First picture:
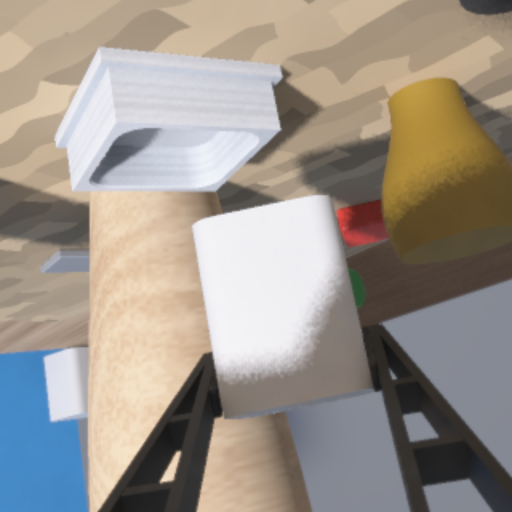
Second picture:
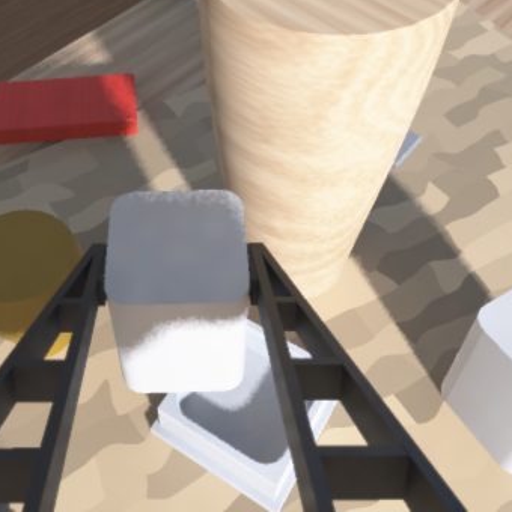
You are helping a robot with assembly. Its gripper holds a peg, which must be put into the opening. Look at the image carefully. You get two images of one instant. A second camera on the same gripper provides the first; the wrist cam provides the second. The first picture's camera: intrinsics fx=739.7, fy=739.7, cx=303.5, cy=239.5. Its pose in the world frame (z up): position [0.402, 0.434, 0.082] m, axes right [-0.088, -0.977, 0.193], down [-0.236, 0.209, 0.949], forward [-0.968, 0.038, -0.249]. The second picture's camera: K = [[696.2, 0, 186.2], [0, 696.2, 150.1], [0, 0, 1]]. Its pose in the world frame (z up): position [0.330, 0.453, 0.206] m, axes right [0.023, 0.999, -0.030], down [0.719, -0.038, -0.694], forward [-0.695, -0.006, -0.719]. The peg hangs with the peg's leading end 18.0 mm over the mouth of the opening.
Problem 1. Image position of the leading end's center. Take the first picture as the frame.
(268, 225)
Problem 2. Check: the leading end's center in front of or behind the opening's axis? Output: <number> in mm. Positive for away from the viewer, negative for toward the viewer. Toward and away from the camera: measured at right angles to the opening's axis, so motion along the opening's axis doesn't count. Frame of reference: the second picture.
6.4
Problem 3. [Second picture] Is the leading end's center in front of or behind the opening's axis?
behind
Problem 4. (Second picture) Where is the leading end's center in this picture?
(182, 335)
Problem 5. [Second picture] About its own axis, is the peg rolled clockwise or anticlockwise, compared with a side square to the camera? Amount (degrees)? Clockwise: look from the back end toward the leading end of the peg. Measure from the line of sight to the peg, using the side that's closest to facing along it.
clockwise, 3°
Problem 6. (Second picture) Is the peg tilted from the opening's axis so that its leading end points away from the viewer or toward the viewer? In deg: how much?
0°
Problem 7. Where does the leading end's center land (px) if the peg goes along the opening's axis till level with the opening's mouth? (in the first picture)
(254, 155)
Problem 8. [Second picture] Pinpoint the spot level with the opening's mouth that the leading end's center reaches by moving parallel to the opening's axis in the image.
(185, 366)
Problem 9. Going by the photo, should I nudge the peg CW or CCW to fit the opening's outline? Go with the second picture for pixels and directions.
Nudge it 34° CW.
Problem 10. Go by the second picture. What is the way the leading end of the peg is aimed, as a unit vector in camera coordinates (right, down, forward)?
[0.03, 0.69, 0.72]
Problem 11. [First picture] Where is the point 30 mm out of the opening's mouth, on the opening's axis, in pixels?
(193, 284)
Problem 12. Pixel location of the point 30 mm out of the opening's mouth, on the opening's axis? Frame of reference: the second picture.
(254, 335)
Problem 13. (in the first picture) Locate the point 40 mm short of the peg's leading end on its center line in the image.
(300, 394)
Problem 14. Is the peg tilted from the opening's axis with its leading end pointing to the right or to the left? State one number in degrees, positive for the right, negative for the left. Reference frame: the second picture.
0
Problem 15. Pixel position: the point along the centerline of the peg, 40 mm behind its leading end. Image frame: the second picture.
(177, 249)
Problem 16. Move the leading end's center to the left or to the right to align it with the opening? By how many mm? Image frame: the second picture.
right, 18.8 mm
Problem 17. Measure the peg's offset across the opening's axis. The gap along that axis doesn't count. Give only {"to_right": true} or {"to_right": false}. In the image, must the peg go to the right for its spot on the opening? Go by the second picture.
{"to_right": true}
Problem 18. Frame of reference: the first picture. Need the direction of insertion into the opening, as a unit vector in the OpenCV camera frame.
[-0.19, -0.95, 0.25]
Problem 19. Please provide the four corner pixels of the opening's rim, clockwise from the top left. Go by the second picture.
(230, 318), (327, 372), (273, 471), (170, 405)
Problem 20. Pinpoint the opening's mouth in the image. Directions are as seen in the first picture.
(173, 161)
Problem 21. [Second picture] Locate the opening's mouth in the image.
(250, 388)
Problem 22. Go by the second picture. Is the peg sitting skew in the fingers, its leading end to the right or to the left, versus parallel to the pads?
right
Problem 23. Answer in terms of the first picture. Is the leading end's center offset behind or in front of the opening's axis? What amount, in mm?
behind, 4.8 mm
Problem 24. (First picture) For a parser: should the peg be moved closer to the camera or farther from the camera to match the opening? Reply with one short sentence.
It should be moved closer to the camera.
